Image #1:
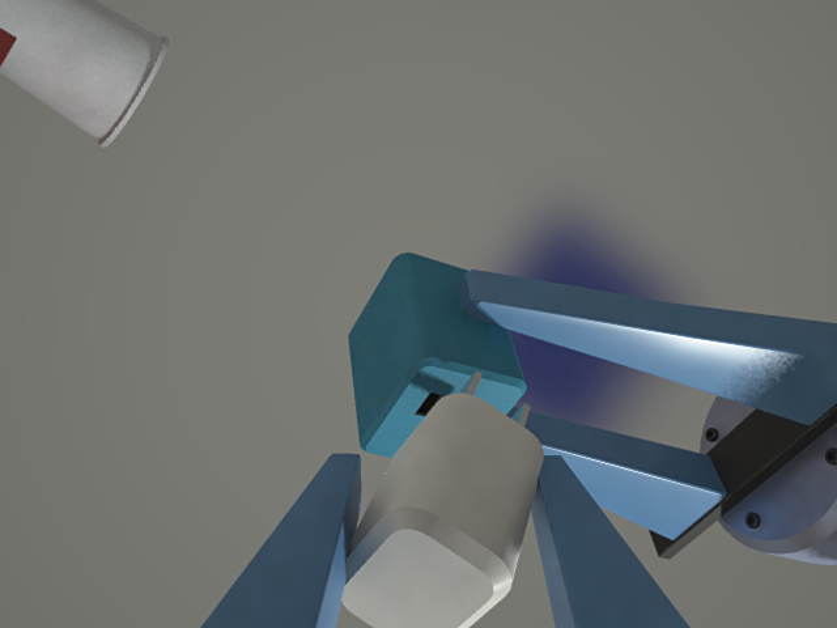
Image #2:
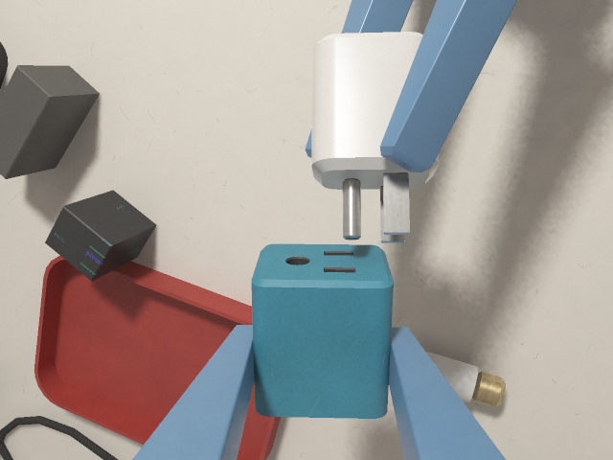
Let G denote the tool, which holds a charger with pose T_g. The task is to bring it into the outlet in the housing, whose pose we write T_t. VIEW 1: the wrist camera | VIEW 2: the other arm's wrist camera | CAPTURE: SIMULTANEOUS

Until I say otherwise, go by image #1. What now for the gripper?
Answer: Tilt the charger's tail end 22° right and 18° farther from the camera, pivoting on its tip. Twist it 2° counterclockwise, as seen from its tail end. Shift the charger 10.0 mm left and 10.2 mm farther from the camera. Then slide it straight in.
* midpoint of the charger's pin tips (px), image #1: [483, 410]
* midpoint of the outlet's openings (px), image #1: [442, 423]
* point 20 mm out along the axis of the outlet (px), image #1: [456, 494]
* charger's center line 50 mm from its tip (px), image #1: [417, 582]
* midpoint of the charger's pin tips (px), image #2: [374, 238]
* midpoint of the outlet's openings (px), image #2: [319, 261]
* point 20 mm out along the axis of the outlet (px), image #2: [320, 187]
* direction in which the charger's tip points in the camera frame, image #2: [-0.01, 0.98, -0.18]
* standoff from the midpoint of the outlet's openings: 7.0 mm
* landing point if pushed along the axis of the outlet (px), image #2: [373, 264]
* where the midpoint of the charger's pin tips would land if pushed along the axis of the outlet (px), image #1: [477, 387]

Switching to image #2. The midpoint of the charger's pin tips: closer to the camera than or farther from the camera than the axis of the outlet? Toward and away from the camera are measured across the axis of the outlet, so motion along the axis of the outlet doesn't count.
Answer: closer
